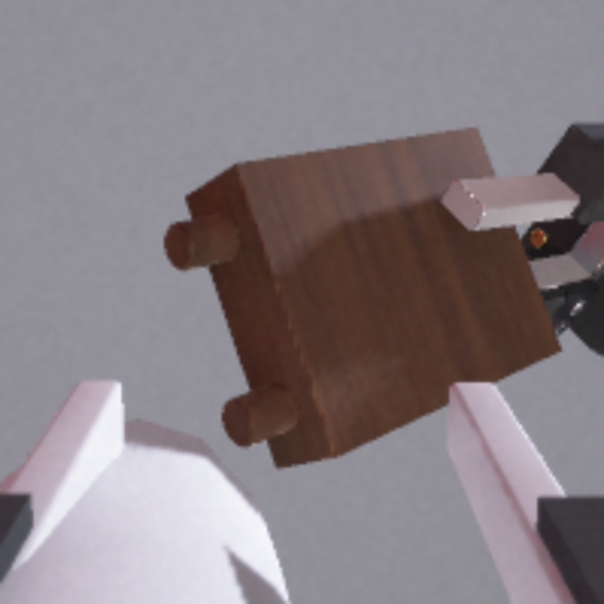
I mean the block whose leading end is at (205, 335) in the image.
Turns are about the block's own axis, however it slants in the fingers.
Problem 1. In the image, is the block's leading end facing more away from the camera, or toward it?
Toward

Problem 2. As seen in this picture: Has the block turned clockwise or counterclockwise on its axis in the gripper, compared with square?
Clockwise

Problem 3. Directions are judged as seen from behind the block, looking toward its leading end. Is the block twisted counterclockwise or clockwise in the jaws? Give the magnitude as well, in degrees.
Counterclockwise, 30 degrees

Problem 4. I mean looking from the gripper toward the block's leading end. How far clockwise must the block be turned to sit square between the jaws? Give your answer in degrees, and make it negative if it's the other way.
30

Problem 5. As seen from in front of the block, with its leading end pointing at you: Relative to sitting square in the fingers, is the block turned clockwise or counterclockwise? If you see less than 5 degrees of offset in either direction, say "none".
Clockwise
